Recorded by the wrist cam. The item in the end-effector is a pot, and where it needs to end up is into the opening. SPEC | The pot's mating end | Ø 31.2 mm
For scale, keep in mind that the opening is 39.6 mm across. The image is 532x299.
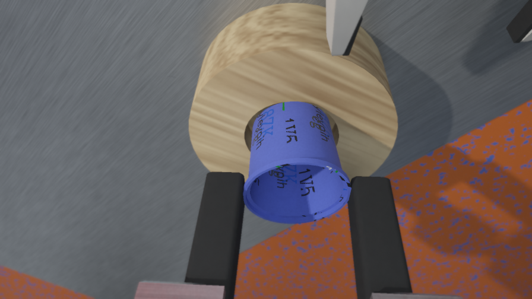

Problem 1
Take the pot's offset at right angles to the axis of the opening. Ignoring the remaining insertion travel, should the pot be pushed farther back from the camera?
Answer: Yes.
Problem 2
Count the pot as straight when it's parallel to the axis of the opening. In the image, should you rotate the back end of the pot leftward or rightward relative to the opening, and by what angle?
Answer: Leftward, 3°
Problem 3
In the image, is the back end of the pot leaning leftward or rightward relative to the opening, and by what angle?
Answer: Rightward, 3°
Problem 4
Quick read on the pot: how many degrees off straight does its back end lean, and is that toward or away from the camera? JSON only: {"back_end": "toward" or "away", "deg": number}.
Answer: {"back_end": "away", "deg": 3}
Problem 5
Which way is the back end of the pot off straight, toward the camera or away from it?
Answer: Away from the camera, by 3°.
